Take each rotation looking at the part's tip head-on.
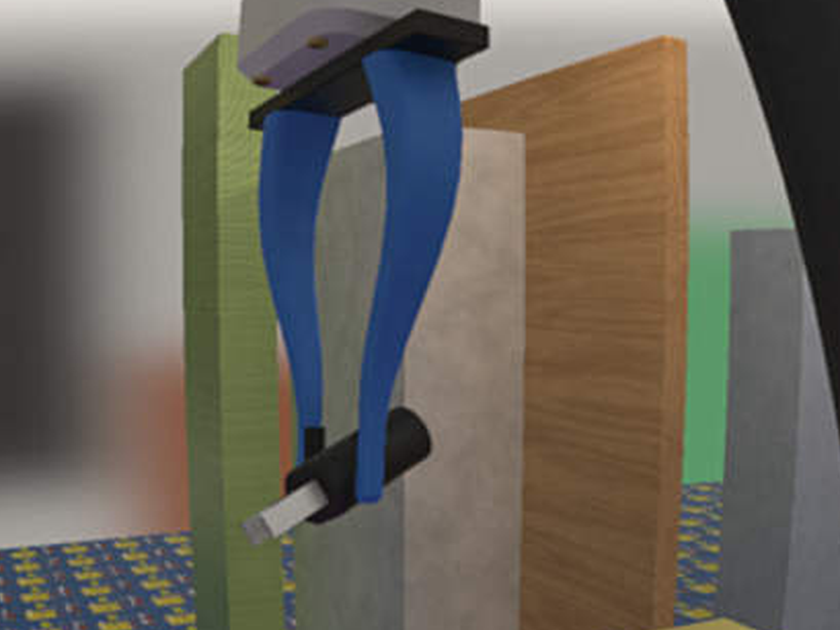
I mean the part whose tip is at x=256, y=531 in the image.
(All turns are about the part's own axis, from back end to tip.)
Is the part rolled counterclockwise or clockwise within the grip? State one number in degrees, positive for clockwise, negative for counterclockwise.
-14.9
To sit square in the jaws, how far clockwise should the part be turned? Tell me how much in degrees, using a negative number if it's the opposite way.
+14.9
